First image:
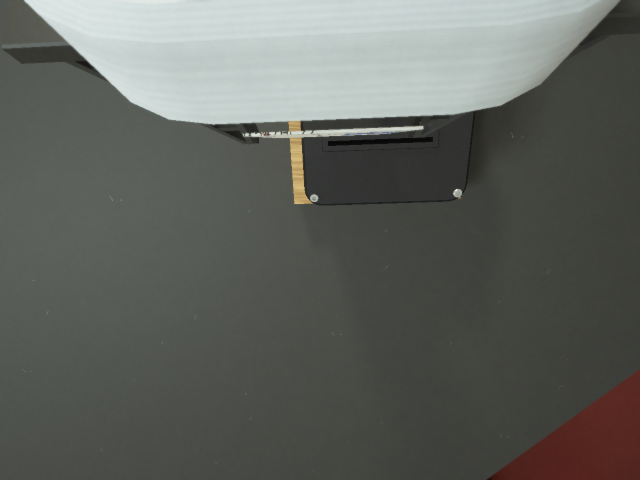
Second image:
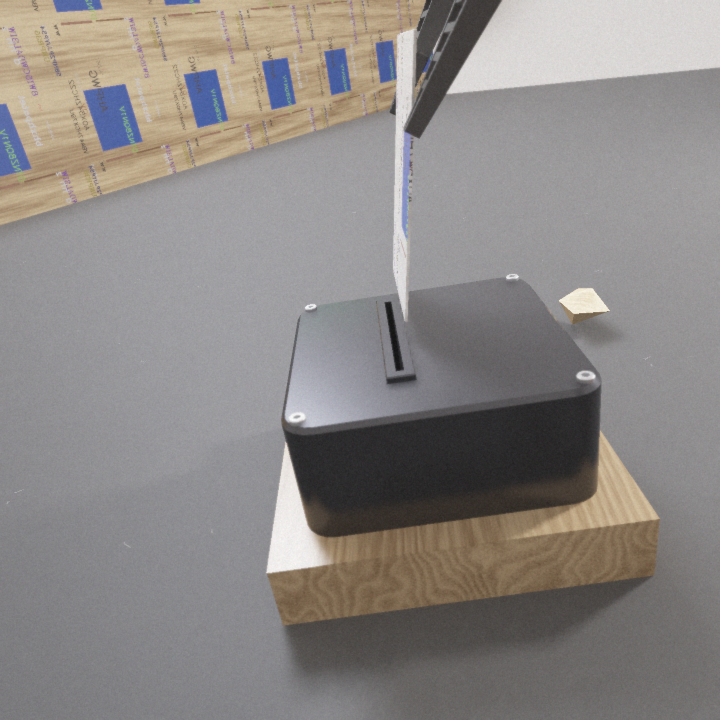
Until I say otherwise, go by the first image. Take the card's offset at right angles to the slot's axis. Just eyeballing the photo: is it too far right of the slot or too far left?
It's too far left.
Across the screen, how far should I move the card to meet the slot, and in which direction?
25 mm to the right
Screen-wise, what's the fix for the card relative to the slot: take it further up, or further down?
Take it further down on the screen.
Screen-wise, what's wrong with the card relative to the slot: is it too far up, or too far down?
It's too far up on the screen.
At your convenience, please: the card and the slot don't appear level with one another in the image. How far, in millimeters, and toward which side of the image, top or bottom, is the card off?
Toward the top, 4 mm
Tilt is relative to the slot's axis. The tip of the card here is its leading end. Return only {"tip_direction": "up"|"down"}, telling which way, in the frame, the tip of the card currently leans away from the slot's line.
{"tip_direction": "down"}
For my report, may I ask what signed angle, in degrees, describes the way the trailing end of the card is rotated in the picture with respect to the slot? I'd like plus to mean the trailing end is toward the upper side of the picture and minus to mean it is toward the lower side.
+8.4°
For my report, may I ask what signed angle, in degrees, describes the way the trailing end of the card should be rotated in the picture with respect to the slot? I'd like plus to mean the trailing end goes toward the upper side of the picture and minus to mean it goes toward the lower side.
-8.4°
